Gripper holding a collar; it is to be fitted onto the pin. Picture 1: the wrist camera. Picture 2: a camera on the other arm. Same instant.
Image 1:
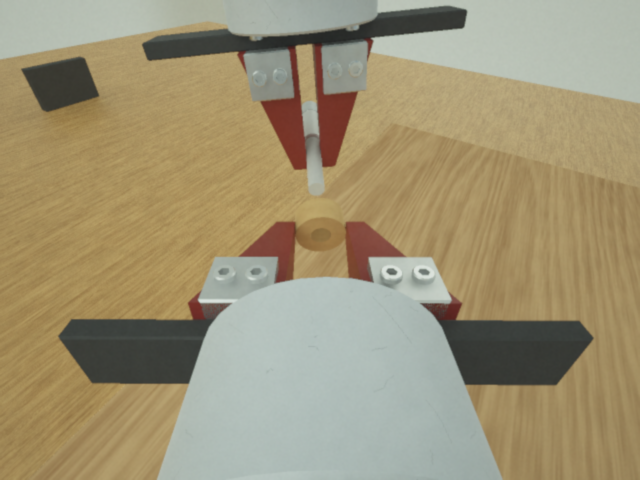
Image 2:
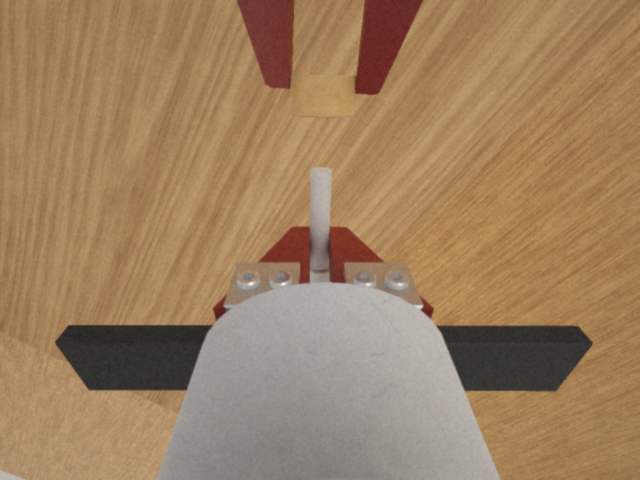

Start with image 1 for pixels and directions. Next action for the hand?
It's lined up and straight, so guide it straight on.
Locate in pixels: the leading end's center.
[319, 215]
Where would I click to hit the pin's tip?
[316, 189]
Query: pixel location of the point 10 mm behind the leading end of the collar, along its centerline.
[320, 233]
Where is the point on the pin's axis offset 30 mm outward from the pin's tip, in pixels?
[320, 239]
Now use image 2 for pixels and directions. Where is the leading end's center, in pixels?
[322, 115]
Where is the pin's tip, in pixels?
[321, 169]
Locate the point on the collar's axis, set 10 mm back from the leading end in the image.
[323, 79]
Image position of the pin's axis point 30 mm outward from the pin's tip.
[323, 69]
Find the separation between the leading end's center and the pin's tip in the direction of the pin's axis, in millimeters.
17 mm
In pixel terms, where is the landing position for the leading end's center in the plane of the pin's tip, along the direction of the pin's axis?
[321, 169]
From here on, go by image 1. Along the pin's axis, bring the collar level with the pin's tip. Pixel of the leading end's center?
[316, 189]
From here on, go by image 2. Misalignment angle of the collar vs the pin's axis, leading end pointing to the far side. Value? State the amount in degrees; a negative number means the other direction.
0.0
